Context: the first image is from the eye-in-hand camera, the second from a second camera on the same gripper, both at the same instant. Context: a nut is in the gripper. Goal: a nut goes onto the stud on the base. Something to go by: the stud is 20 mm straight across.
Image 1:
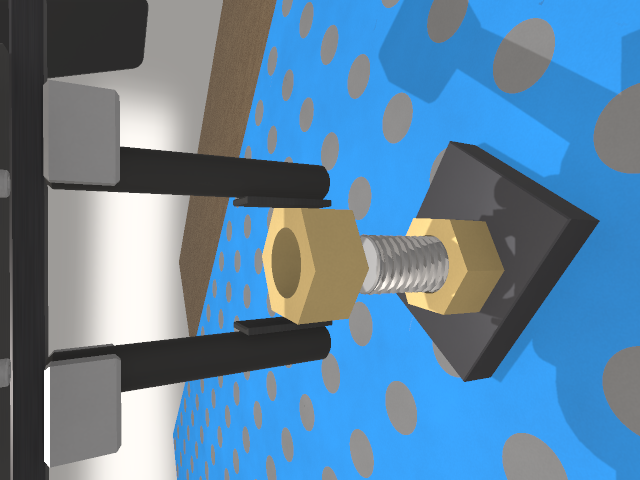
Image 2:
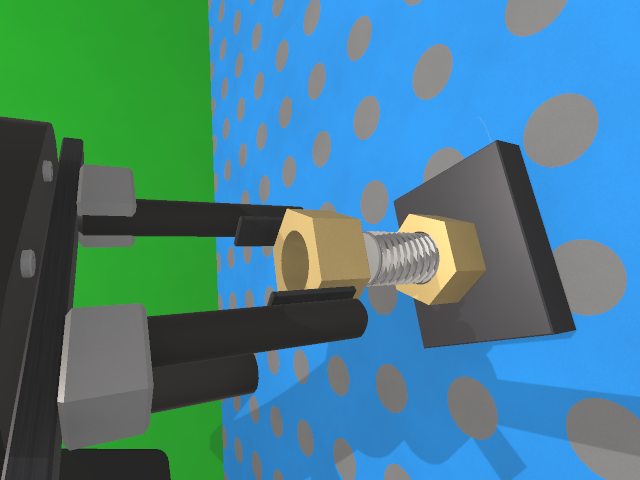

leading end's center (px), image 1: x=334, y=261
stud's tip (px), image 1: x=361, y=264
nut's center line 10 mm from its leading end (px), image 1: x=306, y=262
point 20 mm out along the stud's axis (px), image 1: x=305, y=264
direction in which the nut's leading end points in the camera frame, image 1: [0.87, 0.00, 0.49]
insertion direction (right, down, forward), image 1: [0.89, 0.02, 0.45]
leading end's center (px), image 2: x=339, y=261
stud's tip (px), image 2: x=362, y=258
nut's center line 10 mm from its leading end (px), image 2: x=313, y=262
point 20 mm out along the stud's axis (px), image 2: x=313, y=259
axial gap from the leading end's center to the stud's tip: 10.0 mm
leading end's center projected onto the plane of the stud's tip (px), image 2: x=363, y=261
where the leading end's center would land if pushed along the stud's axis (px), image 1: x=362, y=261
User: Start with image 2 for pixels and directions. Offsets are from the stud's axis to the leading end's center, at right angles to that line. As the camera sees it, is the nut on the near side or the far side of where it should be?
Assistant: the near side
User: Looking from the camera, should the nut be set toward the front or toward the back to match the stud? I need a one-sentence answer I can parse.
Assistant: It should be set toward the back.
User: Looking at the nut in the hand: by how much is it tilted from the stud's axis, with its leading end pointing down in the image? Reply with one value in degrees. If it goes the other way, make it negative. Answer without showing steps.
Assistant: -1
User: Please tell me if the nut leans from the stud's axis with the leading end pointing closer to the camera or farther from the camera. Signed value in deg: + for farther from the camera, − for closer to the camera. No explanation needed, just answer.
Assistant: -3
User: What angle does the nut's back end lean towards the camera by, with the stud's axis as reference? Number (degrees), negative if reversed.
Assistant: -3
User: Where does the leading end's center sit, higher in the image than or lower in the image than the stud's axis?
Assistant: lower
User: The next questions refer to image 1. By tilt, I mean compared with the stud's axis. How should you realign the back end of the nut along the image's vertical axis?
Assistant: Tilt it up
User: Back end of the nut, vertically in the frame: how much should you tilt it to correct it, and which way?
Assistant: 2°, up
